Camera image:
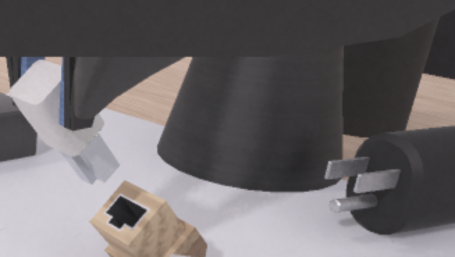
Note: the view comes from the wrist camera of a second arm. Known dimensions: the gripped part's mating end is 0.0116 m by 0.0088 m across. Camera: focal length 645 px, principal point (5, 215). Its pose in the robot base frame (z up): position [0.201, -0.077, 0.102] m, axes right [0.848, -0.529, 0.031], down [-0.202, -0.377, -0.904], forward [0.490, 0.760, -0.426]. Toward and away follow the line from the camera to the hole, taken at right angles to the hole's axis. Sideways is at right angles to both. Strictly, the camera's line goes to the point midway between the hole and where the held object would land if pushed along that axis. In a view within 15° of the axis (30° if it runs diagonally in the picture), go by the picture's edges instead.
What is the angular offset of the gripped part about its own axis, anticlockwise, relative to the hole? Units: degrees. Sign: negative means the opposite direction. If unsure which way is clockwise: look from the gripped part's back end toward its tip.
1
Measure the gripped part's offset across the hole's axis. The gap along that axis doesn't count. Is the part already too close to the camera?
No
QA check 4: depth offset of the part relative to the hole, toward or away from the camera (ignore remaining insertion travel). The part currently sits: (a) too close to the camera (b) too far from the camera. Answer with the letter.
b
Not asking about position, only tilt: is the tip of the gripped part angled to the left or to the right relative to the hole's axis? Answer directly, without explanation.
Left
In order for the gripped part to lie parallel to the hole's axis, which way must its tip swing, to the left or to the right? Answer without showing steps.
Right
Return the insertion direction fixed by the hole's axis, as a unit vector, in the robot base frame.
[0.67, 0.00, -0.74]
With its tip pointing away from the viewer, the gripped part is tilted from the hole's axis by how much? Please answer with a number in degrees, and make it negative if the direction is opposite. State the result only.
0
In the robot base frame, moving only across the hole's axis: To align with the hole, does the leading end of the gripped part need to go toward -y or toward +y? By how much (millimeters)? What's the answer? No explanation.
2 mm -y
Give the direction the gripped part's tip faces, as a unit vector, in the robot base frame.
[0.65, 0.01, -0.76]
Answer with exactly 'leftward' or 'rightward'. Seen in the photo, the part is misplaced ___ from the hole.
rightward
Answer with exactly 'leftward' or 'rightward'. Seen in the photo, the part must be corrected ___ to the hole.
leftward
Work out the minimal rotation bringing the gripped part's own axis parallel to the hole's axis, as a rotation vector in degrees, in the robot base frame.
[0, -2, 0]
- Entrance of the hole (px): (126, 211)
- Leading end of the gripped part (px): (99, 168)
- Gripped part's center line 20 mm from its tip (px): (66, 121)
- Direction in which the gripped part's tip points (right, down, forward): [0.52, 0.56, 0.65]
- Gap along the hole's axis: 18 mm
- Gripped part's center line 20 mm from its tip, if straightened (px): (64, 123)
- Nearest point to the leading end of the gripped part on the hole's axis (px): (98, 176)
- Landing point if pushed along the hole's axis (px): (126, 203)
